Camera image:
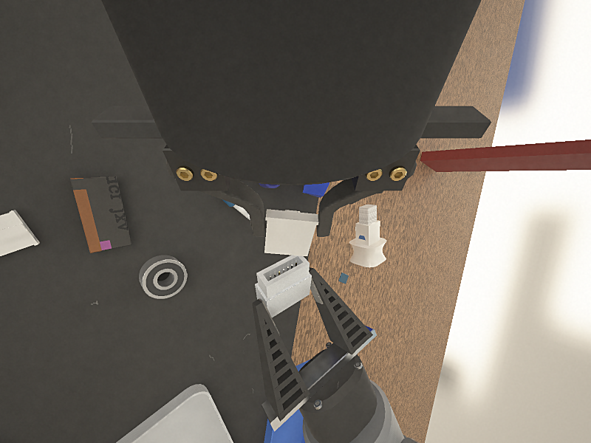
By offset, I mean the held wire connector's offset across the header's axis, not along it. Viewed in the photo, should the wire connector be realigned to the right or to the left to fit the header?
Left
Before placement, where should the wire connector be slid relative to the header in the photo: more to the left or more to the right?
It should be slid more to the left.
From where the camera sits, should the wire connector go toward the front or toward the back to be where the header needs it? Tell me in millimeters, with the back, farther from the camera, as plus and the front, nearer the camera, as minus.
-3.4 mm
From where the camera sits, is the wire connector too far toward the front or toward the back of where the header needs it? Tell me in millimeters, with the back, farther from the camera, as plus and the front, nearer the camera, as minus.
+3.4 mm
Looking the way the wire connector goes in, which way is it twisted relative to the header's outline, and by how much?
Clockwise, 34°
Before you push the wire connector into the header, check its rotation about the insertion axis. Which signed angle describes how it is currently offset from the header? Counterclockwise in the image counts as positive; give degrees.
-34°
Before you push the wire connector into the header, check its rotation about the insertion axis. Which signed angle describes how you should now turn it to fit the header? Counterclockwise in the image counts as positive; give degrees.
+34°
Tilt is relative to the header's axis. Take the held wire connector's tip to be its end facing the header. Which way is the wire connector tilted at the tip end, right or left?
Left
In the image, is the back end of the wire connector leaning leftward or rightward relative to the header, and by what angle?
Rightward, 7°
